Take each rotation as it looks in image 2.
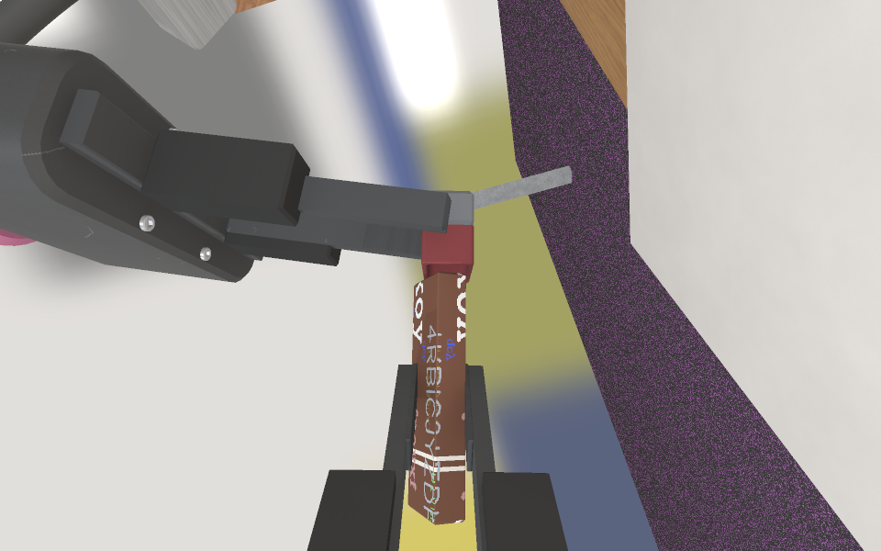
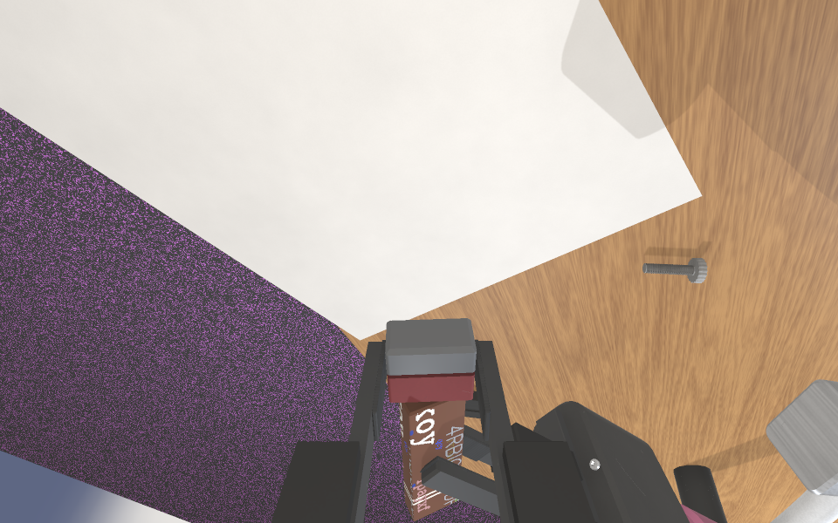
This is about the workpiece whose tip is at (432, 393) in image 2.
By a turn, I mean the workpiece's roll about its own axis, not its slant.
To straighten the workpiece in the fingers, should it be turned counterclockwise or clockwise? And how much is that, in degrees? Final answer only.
23° clockwise
